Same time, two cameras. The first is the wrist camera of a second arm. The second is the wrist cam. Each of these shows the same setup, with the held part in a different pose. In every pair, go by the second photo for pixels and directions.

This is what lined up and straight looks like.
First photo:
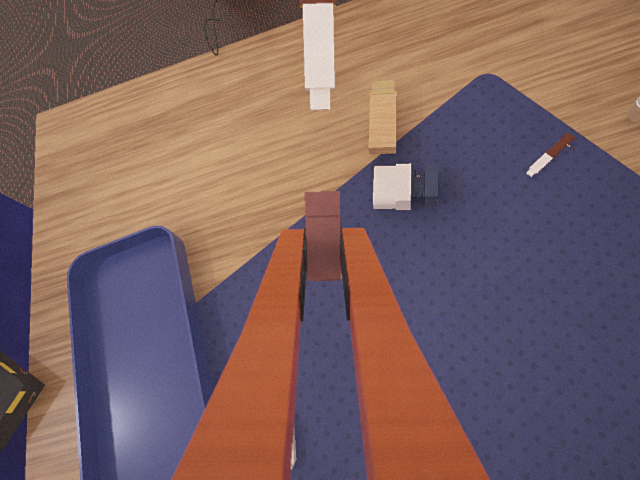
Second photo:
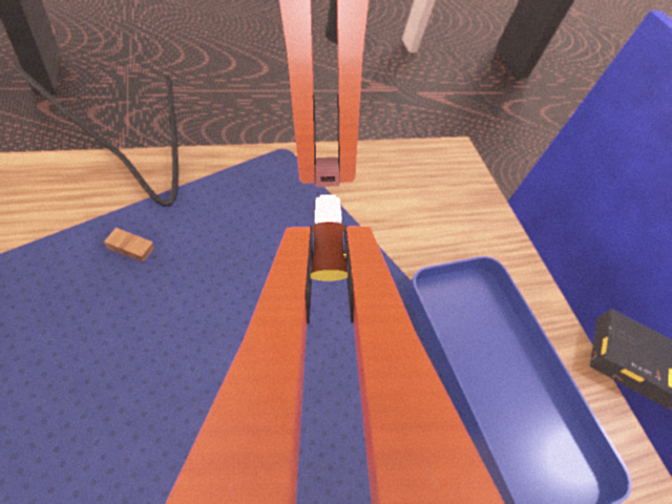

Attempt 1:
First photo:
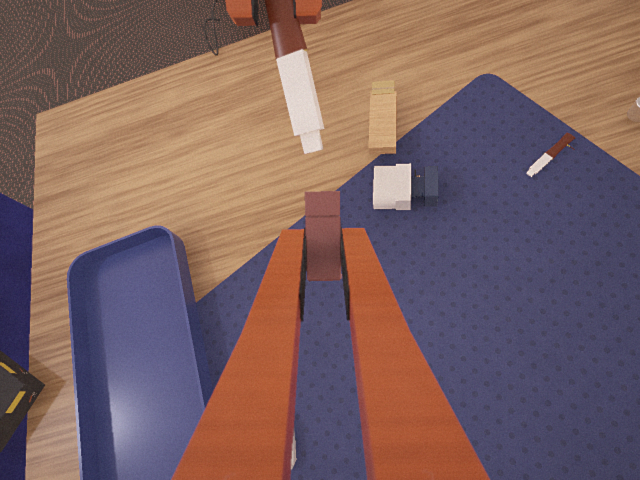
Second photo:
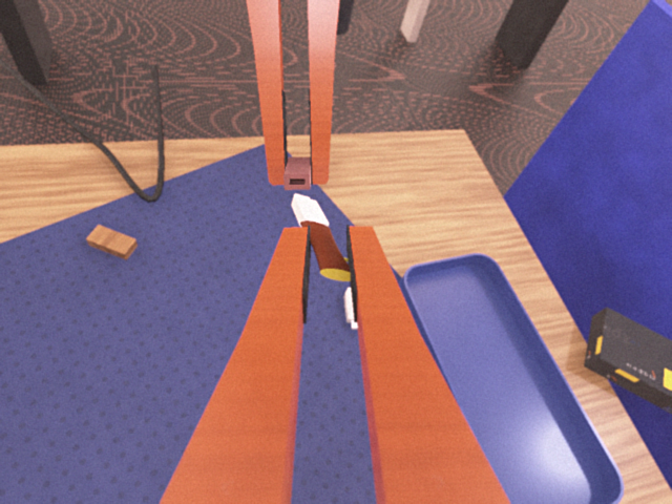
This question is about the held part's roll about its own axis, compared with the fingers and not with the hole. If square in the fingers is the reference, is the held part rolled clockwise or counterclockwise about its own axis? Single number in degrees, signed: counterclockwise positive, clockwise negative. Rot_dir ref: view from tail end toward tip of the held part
-20
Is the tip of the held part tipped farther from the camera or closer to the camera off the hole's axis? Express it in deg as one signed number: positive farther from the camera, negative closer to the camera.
3
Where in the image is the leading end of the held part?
[301, 197]
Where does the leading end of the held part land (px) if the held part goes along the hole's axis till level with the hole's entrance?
[302, 187]
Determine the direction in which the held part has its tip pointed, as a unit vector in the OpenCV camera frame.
[-0.23, -0.44, 0.87]

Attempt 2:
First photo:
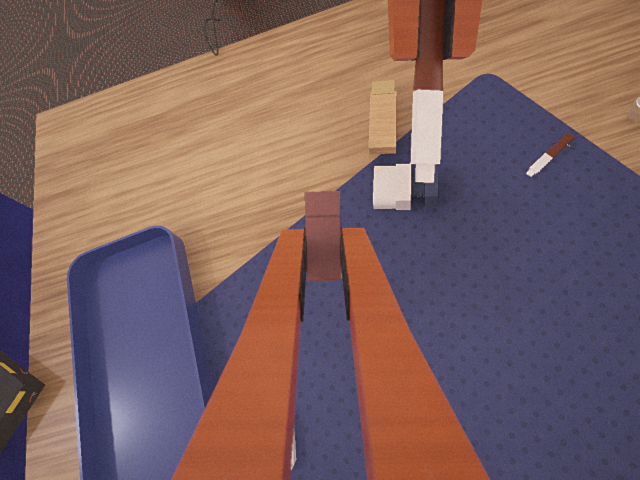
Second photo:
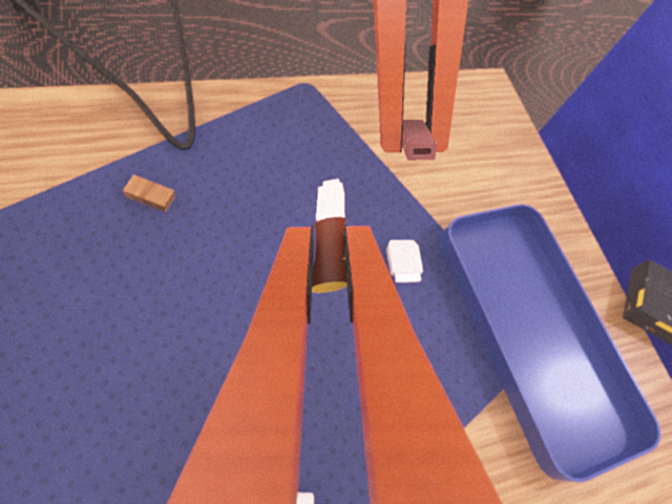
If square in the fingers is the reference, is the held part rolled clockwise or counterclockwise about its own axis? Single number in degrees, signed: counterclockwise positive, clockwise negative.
12
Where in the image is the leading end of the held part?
[331, 182]
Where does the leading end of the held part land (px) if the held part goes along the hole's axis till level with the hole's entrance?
[331, 180]
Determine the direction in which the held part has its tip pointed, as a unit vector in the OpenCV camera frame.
[0.00, -0.58, 0.82]
